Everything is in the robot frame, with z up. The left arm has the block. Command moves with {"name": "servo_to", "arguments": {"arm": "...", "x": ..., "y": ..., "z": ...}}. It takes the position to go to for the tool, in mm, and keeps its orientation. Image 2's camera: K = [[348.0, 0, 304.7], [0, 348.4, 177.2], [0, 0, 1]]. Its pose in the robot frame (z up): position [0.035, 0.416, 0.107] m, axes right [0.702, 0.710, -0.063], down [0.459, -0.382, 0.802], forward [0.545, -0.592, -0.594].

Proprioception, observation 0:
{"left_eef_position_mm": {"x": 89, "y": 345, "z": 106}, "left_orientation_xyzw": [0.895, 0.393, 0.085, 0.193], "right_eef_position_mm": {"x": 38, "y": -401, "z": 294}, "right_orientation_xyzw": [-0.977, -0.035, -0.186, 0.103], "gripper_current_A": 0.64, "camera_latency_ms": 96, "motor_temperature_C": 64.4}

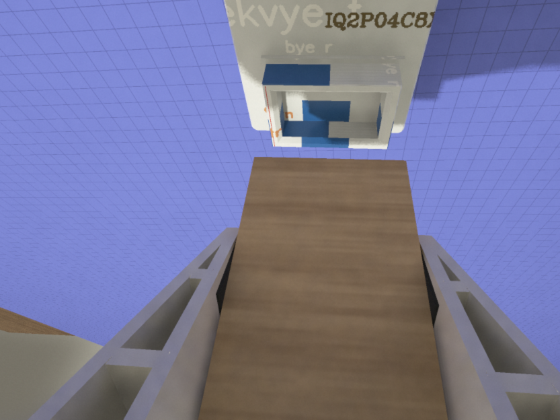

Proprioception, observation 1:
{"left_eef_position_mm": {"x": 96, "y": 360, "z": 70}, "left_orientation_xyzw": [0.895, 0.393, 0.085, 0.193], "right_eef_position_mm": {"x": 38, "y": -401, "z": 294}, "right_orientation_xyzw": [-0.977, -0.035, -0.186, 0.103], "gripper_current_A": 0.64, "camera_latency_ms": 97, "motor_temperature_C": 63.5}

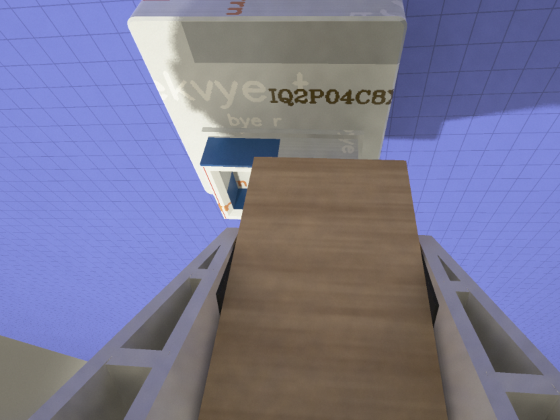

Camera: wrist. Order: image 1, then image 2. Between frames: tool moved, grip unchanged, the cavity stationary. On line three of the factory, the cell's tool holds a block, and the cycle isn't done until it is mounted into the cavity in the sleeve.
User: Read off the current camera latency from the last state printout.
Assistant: 97 ms

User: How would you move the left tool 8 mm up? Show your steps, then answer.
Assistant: Now at {"x": 96, "y": 360, "z": 70}
Move by {"x": 0, "y": 0, "z": 8}
x: 96 + 0 = 96
y: 360 + 0 = 360
z: 70 + 8 = 78
=> {"name": "servo_to", "arguments": {"arm": "left", "x": 96, "y": 360, "z": 78}}
